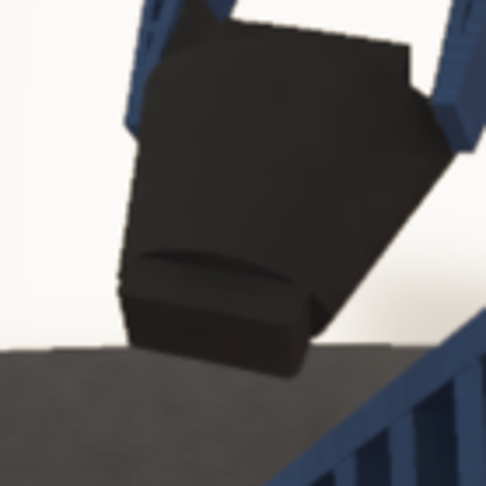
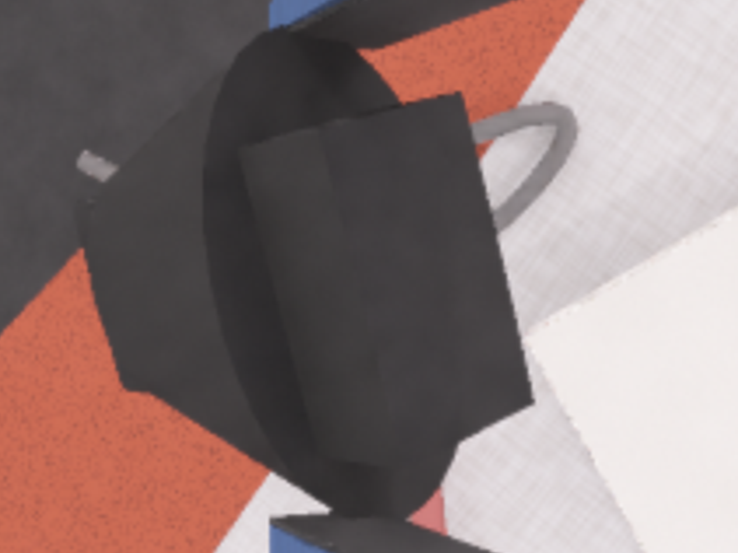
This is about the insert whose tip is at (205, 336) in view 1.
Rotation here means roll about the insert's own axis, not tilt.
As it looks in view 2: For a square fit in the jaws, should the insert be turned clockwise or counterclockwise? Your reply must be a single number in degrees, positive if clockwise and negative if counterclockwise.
16.8
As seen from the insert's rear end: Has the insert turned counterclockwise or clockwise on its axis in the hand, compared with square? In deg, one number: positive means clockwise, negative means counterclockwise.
-16.8
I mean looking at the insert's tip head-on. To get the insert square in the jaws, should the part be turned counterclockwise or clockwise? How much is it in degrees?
16.8° counterclockwise
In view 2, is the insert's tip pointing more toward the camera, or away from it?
away
